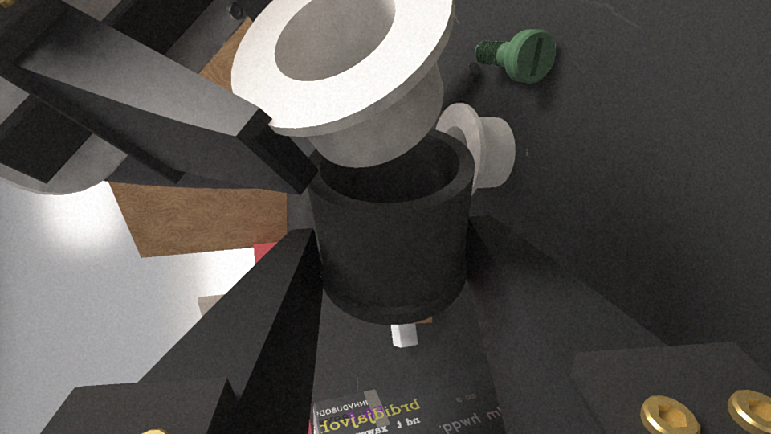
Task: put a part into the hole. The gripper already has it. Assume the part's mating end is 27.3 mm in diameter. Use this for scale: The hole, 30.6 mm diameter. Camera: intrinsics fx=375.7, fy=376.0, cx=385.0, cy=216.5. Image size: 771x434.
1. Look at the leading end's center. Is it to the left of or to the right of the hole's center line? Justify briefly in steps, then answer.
Leading end at [373, 106], hole at [389, 161]
Gap along the axis ≈ 13.4 mm
Pushed straight in, it lands at [377, 166]
Its miss has a component of 12.0 px to the left
Scale that way ≈ 4.59 px/mm
Offset = 12.0 / 4.59 = 2.6 mm
So: left
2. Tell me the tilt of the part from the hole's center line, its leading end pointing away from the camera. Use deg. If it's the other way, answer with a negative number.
+23
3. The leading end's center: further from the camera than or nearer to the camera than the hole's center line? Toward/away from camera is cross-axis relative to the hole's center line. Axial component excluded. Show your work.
Leading end at [373, 106], hole at [389, 161]
Gap along the axis ≈ 13.4 mm
Pushed straight in, it lands at [377, 166]
Its miss has a component of 4.8 px nearer to the camera
Scale that way ≈ 2.4 px/mm
Offset = 4.8 / 2.4 = 2.0 mm
So: nearer
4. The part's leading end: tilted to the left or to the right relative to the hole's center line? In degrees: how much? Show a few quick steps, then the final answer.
Leading end at [373, 106]
10 mm back along its center line: [352, 67]
If it were straight, that would be at [370, 52]
The difference has a component of 17.7 px to the left
At about 5.76 px/mm, that's 17.7 / 5.76 = 3.1 mm
Its tail end leans asin(3.1 / 10) = 18° that way, so its leading end points to the right
So: right, 18°
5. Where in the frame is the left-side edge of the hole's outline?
[319, 164]
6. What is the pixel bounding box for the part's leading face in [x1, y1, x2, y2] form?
[311, 53, 443, 166]
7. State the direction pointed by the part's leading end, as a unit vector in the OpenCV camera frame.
[0.33, 0.42, 0.84]
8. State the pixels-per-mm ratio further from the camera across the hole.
2.4
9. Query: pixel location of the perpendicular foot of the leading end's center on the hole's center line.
[386, 102]
